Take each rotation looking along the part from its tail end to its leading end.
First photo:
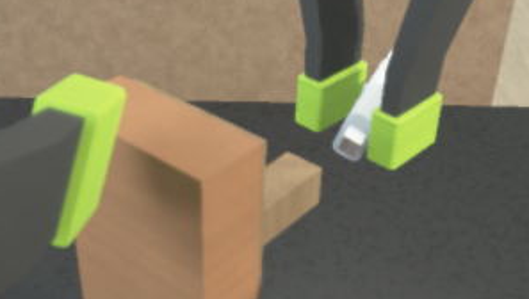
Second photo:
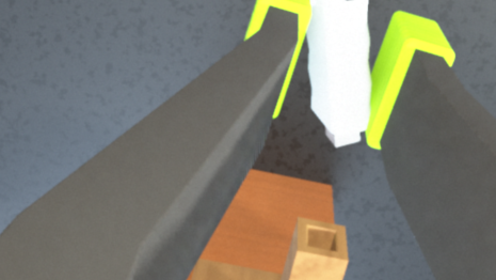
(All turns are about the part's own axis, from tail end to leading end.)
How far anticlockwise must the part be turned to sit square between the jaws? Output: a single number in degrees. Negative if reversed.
-19.8
